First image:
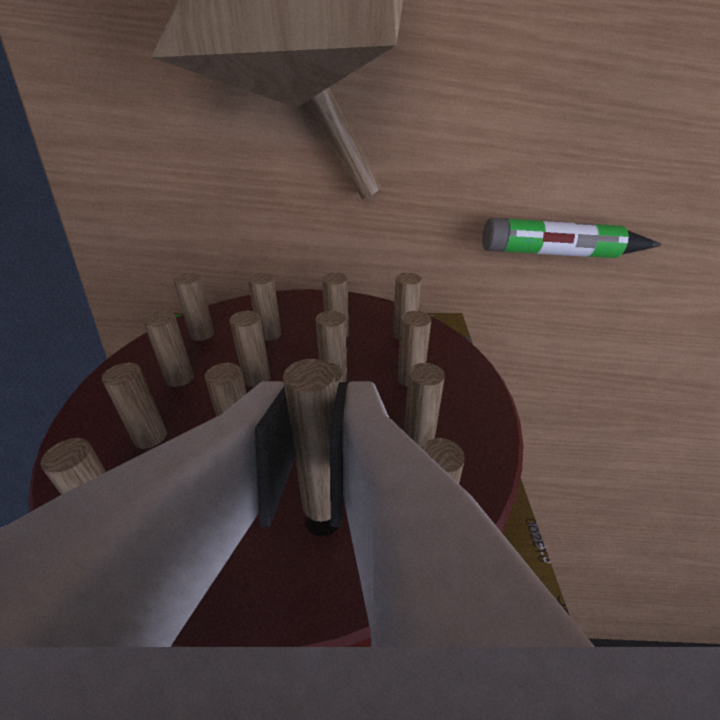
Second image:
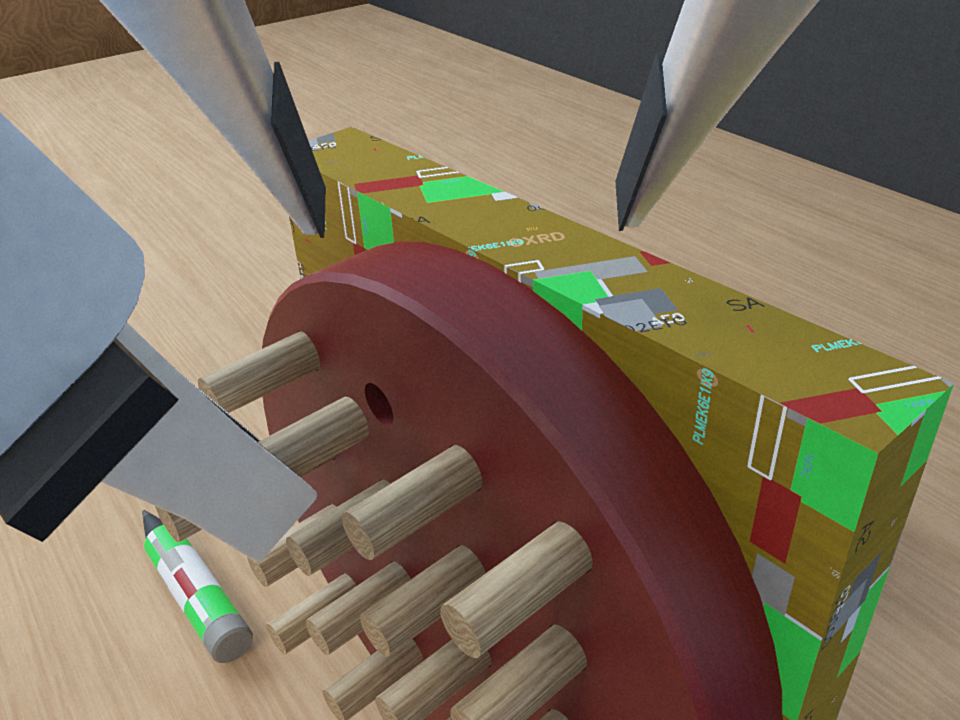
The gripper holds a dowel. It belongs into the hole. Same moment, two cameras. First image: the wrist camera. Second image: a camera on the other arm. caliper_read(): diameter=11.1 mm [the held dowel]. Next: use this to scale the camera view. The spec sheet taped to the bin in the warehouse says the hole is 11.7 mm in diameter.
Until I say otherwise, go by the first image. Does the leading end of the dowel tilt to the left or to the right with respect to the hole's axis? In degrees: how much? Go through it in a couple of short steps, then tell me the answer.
Leading end at (322, 503)
30 mm back along its center line: (314, 432)
If it were straight, that would be at (315, 432)
The difference has a component of 0.3 px to the left
At about 4.15 px/mm, that's 0.3 / 4.15 = 0.1 mm
Its rear end leans asin(0.1 / 30) = 0° that way
So: 0°
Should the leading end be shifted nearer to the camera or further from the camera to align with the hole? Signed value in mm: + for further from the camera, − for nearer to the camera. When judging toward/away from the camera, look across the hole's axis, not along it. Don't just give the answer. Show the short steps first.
The first image: leading end at (322, 503), hole at (323, 517)
The second image: leading end at (354, 417), hole at (378, 404)
Let g be the gap along the axis, d the offset away from the first image's camera, and s the offset to the right in the first image
s ≈ 0.1 mm
In the first image it looks 3.8 mm out along the axis: 0.52 g + 0.85 d = 3.8
In the second image it looks 6.5 mm out along the axis: 0.91 g + 0.23 d + 0.35 s = 6.5
Solving: g = 7.1 mm, d = 0.1 mm
So: -0.1
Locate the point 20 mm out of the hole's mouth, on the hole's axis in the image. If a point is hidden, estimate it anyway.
(319, 476)
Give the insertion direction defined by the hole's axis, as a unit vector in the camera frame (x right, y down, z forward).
[0.00, 0.79, 0.62]
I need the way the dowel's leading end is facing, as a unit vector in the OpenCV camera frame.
[0.00, 0.78, 0.62]
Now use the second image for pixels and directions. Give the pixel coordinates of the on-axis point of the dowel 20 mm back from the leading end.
(282, 456)
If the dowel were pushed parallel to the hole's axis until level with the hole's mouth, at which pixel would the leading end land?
(378, 404)
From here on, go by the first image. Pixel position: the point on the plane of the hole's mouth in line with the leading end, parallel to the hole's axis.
(323, 517)
